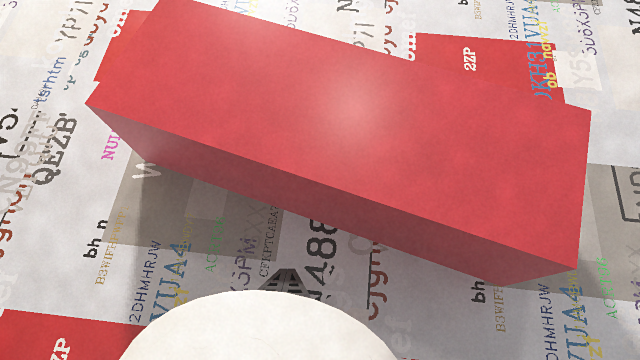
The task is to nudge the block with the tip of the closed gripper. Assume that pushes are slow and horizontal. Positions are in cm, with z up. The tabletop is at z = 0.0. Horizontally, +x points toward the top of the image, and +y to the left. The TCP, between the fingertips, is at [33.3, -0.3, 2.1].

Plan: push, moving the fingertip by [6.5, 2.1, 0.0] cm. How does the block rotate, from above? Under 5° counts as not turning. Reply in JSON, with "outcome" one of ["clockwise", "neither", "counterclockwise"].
{"outcome": "clockwise"}

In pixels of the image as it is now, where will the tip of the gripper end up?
[248, 135]

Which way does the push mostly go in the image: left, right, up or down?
up

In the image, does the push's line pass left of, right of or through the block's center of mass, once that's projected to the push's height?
Left of it

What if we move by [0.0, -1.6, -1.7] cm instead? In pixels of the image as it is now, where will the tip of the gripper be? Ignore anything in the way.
[327, 282]

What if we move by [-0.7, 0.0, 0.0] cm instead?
[287, 296]

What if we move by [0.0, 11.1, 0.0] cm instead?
[11, 278]
